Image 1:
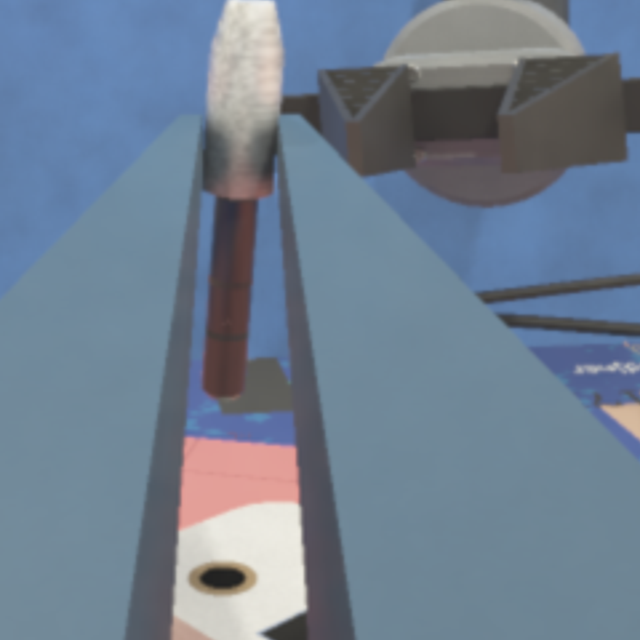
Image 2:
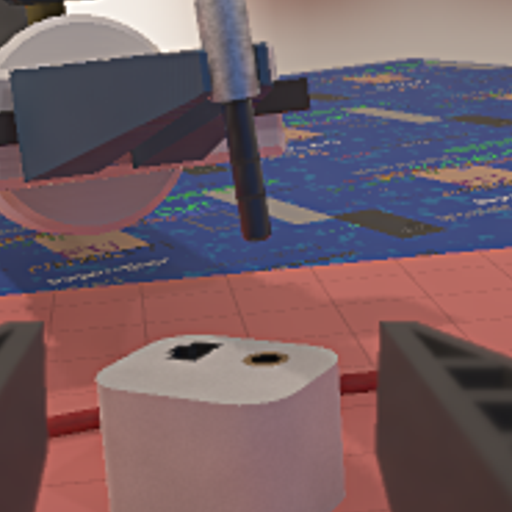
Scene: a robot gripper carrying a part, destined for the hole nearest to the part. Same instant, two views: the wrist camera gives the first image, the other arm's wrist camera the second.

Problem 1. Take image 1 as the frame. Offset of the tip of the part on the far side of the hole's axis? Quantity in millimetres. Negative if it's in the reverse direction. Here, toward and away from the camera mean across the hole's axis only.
0.0
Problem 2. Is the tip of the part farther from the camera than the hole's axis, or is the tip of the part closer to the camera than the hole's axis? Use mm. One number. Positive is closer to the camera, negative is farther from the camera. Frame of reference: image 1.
0.0
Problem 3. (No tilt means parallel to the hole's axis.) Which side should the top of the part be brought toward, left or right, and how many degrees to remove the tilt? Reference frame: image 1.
Left, 4°
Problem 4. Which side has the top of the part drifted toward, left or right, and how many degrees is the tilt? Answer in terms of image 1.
Right, 4°
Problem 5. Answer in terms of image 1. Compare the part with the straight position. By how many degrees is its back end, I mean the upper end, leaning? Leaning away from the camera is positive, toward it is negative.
-4°
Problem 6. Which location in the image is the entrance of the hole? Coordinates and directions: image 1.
[222, 578]
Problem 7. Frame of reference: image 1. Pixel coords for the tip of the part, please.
[222, 394]
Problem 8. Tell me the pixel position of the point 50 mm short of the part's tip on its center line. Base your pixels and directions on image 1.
[247, 49]
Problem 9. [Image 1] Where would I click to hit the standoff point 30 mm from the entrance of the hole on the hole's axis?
[223, 369]
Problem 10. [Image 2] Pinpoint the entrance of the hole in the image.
[265, 359]
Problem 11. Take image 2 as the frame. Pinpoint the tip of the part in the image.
[258, 239]
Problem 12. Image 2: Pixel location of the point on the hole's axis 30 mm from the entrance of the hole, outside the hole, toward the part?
[256, 223]
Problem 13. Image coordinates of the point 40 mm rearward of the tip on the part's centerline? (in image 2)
[227, 49]
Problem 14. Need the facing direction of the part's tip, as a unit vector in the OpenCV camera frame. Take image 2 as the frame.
[0.17, 0.97, 0.20]
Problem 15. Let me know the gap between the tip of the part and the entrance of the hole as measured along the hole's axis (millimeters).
26.4 mm
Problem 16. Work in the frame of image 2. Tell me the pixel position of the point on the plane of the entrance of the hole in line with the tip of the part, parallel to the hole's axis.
[266, 359]
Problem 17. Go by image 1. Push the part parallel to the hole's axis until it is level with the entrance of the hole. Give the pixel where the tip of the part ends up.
[221, 578]
